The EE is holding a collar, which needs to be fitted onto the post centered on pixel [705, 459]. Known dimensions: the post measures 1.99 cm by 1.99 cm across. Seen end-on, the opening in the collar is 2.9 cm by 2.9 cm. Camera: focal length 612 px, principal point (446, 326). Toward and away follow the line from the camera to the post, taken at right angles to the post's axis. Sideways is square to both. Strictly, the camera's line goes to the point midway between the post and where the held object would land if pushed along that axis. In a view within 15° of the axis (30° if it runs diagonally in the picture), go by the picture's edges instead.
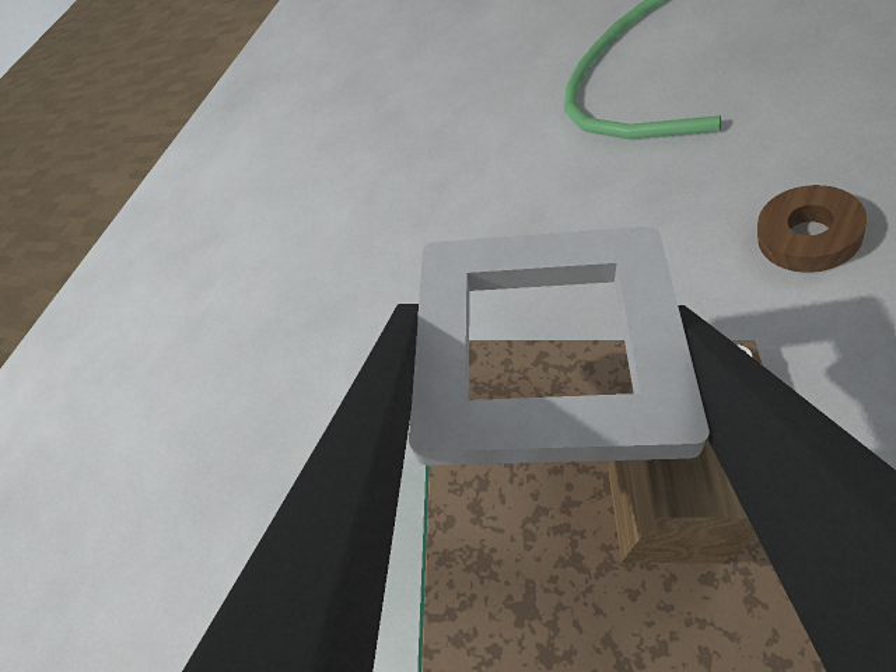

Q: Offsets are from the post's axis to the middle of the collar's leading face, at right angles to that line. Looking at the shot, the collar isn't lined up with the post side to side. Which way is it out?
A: Left
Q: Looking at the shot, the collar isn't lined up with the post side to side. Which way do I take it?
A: Right
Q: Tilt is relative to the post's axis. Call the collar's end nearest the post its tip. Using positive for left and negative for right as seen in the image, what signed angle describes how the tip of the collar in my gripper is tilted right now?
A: -6°
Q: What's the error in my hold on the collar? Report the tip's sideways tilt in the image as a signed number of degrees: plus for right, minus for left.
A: 6°
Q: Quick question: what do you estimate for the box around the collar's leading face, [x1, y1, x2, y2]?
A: [413, 245, 704, 466]
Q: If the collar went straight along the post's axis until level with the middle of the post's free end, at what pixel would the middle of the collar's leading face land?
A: (543, 354)
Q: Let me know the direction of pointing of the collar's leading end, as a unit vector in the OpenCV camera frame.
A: [0.13, 0.60, 0.79]
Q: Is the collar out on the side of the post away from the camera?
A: Yes
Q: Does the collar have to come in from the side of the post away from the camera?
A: Yes
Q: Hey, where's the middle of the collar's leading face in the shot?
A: (545, 345)
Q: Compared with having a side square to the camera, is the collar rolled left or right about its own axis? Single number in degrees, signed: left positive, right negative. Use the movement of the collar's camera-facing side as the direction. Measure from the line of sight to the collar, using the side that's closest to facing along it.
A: -3
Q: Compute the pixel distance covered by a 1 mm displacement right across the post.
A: 6.4
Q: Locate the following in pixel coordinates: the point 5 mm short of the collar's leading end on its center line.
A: (545, 329)
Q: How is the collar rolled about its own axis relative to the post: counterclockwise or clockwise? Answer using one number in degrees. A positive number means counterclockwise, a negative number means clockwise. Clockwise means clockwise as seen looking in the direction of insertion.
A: -1
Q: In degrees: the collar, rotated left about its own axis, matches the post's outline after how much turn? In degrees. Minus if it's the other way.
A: -1
